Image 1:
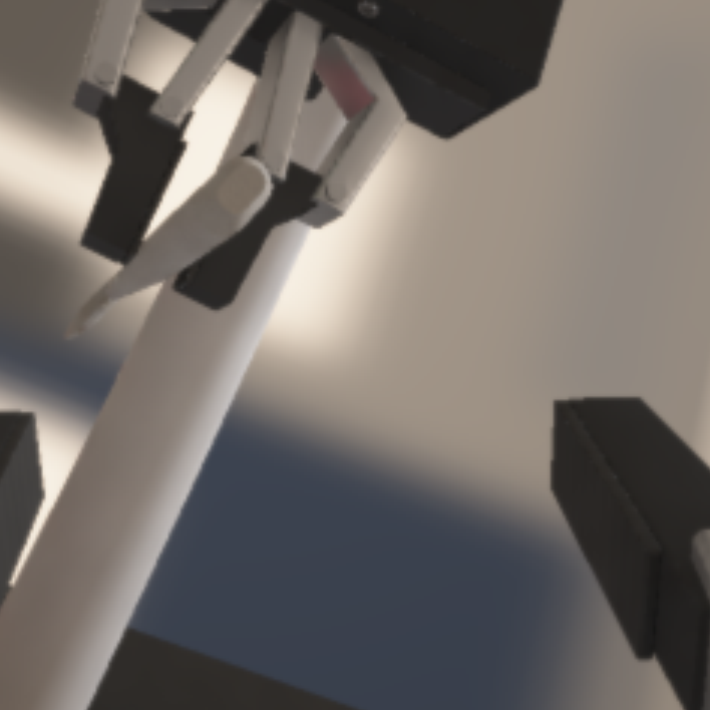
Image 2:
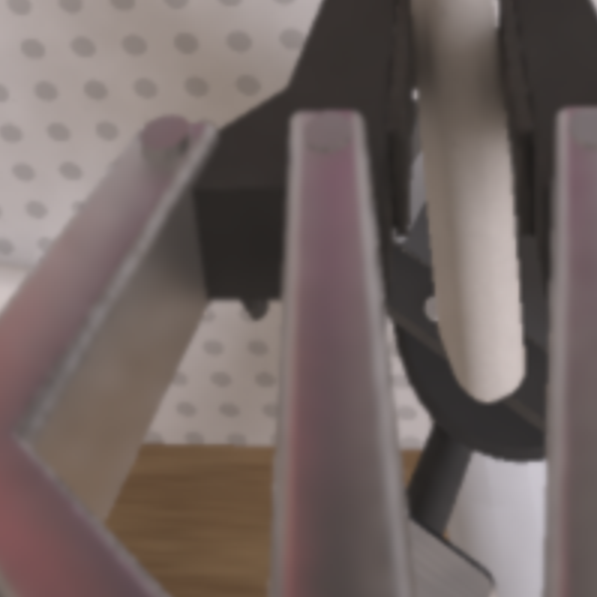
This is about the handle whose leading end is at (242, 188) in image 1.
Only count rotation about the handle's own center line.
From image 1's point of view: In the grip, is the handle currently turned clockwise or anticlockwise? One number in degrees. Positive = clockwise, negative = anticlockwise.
18

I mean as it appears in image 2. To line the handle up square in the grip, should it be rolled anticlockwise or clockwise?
clockwise

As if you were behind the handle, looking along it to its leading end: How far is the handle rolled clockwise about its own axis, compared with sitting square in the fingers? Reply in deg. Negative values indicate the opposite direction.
-18

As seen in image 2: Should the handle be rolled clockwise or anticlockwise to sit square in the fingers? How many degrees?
18 degrees clockwise
